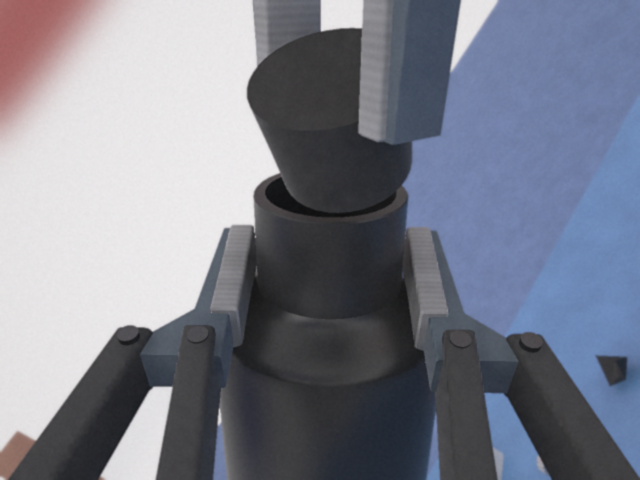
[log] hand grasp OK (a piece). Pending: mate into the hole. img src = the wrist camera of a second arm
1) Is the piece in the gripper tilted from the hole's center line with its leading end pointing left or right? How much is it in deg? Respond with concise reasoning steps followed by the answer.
Leading end at [346, 164]
20 mm back along its center line: [331, 93]
If it were straight, that would be at [349, 76]
The difference has a component of 17.1 px left
At about 4.72 px/mm, that's 17.1 / 4.72 = 3.6 mm
Its back end leans asin(3.6 / 20) = 10° that way, so its leading end points right
Final answer: 10° right
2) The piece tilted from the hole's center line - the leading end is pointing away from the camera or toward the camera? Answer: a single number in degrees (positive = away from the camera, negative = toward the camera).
24
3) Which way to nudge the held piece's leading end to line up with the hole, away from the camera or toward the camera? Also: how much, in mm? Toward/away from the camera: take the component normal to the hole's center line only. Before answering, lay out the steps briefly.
Leading end at [346, 164], hole at [330, 190]
Gap along the axis ≈ 8.8 mm
Pushed straight in, it lands at [345, 199]
Its miss has a component of 8.0 px toward the camera
Scale that way ≈ 1.51 px/mm
Offset = 8.0 / 1.51 = 5.3 mm
Final answer: 5.3 mm away
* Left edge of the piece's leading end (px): [284, 171]
